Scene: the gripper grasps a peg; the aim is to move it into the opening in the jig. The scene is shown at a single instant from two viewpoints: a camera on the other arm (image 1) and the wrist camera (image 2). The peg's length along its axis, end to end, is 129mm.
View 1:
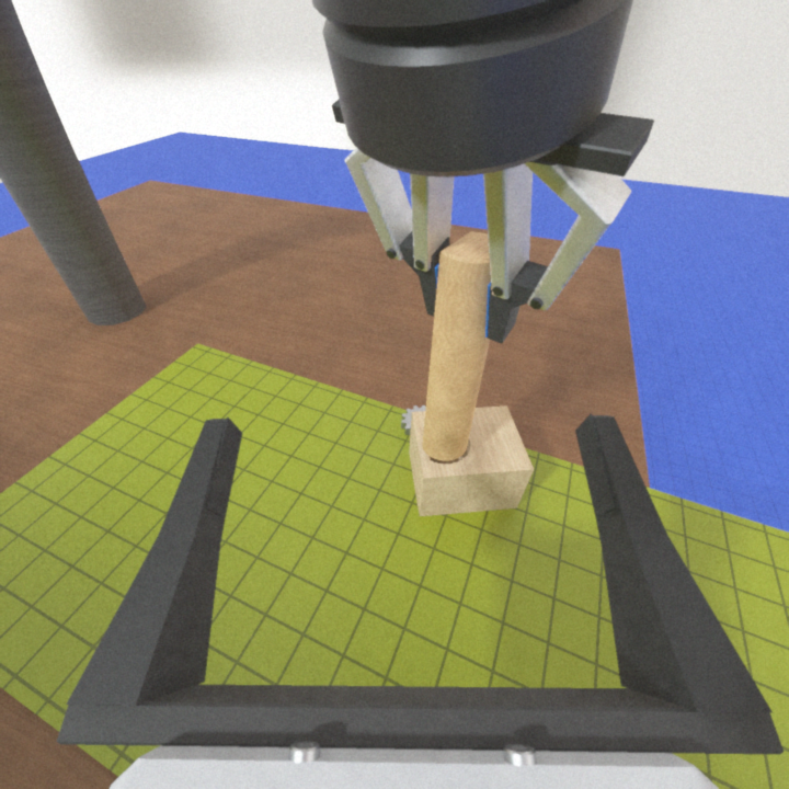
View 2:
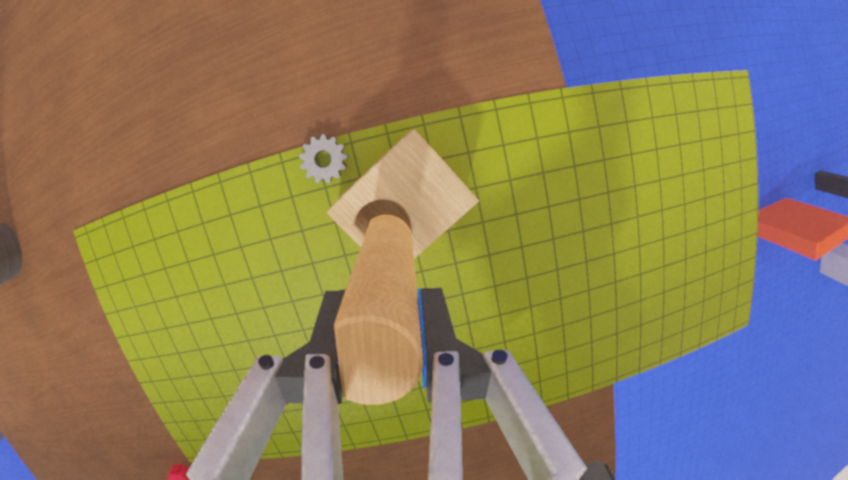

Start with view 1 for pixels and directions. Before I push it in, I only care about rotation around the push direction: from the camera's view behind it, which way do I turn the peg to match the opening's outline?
Counterclockwise
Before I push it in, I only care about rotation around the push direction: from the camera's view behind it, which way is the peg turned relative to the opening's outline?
Clockwise
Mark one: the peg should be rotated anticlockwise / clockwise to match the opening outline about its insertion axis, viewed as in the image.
anticlockwise
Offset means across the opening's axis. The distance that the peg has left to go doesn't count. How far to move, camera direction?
6.0 mm away from the camera.
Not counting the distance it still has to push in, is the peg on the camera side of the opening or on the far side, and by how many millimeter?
On the camera side, 6.0 mm.
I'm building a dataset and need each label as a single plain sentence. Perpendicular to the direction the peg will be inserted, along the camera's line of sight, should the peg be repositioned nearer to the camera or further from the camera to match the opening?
It should be repositioned further from the camera.
